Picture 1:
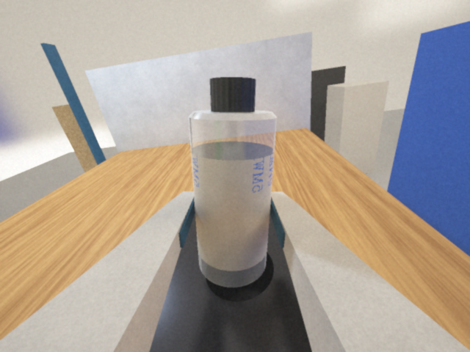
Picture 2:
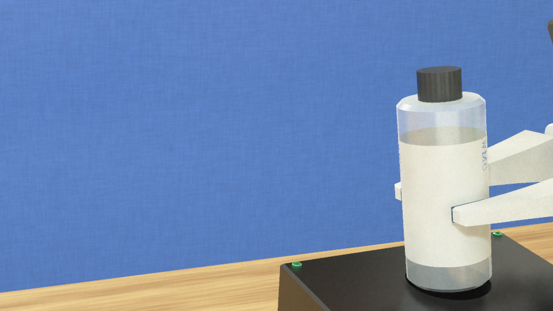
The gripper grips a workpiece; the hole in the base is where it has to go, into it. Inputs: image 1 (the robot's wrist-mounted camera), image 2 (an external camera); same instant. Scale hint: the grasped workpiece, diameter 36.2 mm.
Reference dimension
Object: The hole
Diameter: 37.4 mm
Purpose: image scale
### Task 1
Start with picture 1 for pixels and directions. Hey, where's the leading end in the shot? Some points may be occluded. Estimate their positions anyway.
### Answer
[232, 261]
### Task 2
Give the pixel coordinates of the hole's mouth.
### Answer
[239, 267]
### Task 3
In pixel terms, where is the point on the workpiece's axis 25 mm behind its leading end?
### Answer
[232, 222]
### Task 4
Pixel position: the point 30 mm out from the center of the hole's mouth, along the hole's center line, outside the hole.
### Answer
[231, 224]
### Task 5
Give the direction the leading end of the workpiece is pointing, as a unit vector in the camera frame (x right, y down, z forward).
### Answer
[-0.01, 0.94, 0.35]
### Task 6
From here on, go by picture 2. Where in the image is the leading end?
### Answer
[449, 277]
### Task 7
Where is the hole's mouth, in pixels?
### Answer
[447, 279]
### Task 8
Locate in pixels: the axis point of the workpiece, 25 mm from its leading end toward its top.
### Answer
[446, 222]
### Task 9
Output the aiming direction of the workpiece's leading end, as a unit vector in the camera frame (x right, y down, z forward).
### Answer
[0.09, 0.97, 0.23]
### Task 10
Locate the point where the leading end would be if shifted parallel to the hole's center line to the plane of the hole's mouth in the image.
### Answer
[448, 283]
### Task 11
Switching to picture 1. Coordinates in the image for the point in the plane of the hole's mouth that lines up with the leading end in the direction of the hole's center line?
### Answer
[233, 265]
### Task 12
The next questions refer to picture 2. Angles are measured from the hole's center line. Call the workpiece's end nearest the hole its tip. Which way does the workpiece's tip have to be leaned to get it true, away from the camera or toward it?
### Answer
Away
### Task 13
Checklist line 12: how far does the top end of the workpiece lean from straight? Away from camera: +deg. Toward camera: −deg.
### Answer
4°
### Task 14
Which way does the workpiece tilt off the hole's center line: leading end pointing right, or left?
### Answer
right
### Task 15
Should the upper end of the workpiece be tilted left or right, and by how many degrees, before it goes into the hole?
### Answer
Right, 9 degrees
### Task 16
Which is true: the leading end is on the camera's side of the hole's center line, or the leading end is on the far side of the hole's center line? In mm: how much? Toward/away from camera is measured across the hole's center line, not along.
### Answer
3.9 mm to the camera's side
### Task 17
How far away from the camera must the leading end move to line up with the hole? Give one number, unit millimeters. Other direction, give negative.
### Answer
3.9
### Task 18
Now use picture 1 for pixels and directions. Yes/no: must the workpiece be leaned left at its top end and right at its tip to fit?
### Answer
yes
